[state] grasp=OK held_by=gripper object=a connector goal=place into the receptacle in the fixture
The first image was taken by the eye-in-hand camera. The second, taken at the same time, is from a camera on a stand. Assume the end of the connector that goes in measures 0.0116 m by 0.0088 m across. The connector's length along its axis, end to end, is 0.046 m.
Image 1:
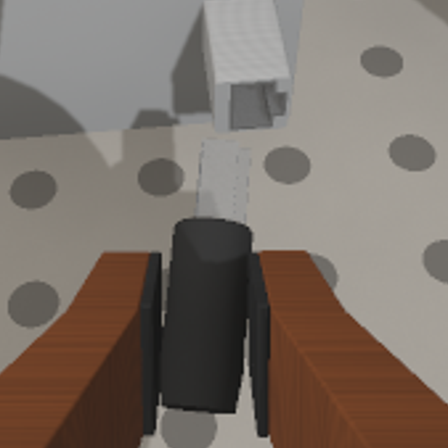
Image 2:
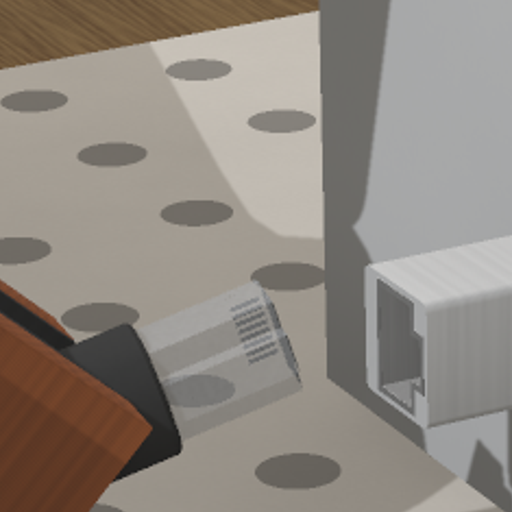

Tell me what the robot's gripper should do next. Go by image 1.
Tilt the connector's back end 13° right and 16° towards the camera, pivoting on its tip. Move the connector 7.2 mm right and 1.9 mm away from the camera. Then slide it straight in.
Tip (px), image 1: (220, 150)
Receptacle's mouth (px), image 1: (252, 106)
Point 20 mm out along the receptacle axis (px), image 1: (267, 192)
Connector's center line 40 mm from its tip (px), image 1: (201, 373)
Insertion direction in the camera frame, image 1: [-0.08, -0.80, 0.60]
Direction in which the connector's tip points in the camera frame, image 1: [0.10, -0.94, 0.34]
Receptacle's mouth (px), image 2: (396, 346)
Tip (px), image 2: (280, 334)
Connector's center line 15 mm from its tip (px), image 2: (156, 386)
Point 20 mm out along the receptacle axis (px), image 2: (233, 382)
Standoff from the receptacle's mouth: 10.6 mm
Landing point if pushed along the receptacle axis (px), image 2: (365, 316)
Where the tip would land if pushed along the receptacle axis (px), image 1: (213, 105)
